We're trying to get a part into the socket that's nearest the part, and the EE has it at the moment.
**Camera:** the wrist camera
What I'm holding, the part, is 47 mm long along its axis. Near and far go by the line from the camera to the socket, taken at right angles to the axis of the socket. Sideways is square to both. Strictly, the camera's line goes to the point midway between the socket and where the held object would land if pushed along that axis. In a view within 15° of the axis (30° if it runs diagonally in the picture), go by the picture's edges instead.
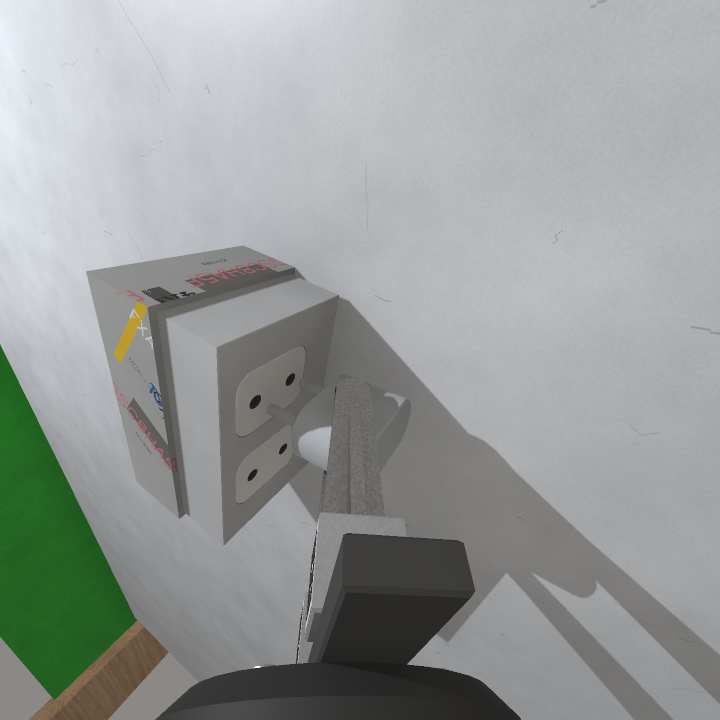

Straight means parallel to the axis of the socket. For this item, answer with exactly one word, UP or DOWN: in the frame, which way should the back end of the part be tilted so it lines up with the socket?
DOWN
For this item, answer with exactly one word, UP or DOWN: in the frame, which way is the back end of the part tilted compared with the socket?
UP
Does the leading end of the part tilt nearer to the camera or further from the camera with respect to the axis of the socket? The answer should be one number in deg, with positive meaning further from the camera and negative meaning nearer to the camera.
5
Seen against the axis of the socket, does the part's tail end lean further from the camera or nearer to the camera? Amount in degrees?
5° nearer
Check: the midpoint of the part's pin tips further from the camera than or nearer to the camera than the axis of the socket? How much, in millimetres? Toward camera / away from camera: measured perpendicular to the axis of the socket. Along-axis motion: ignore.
9 mm further
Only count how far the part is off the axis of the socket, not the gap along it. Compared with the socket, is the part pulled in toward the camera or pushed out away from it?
Pushed out
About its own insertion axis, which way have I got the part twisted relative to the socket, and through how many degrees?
Counterclockwise, through 6 degrees.
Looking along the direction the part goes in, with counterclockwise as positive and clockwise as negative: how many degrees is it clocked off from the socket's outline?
6°
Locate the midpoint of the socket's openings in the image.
(273, 390)
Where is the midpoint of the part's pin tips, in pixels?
(286, 395)
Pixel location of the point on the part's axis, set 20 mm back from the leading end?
(326, 414)
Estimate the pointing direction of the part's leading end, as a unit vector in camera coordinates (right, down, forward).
[-0.86, -0.32, 0.41]
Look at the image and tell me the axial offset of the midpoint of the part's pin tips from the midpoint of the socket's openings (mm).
1
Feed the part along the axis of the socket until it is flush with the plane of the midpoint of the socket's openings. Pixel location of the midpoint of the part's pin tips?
(284, 394)
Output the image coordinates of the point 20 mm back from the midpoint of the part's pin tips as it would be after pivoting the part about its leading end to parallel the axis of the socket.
(326, 418)
